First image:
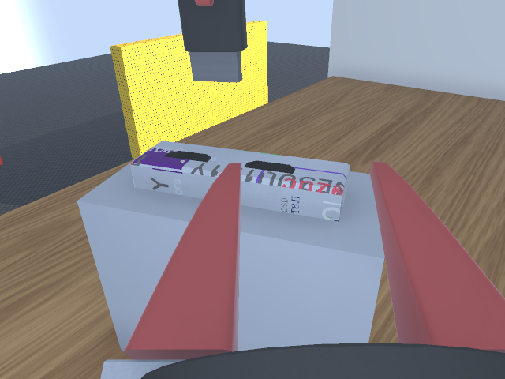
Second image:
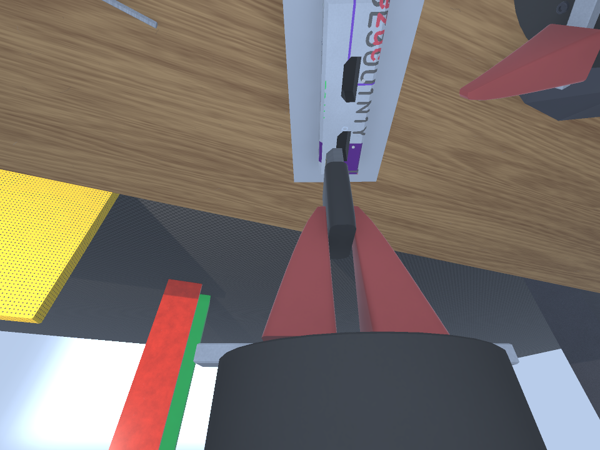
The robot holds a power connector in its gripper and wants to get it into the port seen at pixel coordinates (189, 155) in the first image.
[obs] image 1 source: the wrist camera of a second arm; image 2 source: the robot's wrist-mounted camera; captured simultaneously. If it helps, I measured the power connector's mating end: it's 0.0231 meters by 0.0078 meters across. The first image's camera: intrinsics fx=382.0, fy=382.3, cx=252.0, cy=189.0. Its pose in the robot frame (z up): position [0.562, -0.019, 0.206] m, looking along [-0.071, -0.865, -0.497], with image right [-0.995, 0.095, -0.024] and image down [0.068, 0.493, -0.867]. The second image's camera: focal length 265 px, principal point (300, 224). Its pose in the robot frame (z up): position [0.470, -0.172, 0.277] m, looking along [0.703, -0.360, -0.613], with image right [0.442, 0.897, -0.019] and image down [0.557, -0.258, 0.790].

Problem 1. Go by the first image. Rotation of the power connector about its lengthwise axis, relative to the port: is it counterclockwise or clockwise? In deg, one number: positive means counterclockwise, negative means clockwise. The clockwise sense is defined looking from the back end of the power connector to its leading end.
-1

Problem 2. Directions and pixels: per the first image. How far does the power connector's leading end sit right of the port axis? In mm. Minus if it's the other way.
18

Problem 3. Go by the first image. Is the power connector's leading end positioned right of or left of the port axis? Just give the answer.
right

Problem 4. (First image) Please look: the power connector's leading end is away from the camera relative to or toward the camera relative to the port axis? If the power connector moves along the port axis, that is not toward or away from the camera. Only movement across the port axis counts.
away

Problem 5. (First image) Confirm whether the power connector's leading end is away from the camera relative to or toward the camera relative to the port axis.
away

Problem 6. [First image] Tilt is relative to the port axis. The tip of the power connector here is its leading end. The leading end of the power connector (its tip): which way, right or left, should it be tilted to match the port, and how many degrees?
Left, 2°

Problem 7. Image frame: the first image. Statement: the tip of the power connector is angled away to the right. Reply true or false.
true
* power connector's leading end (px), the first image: (218, 79)
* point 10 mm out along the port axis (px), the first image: (187, 137)
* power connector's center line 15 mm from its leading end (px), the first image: (215, 46)
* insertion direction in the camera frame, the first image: [0.02, 0.87, 0.50]
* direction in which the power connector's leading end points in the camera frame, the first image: [0.06, 0.86, 0.50]
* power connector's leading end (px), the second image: (332, 165)
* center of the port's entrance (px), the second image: (342, 147)
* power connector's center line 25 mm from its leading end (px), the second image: (335, 199)
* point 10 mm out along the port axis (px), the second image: (343, 156)
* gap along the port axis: 36 mm
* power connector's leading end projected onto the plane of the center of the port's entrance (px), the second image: (329, 127)
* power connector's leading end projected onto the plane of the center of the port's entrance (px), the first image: (223, 151)

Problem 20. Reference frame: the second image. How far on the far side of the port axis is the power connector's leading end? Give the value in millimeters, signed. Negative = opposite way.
-16
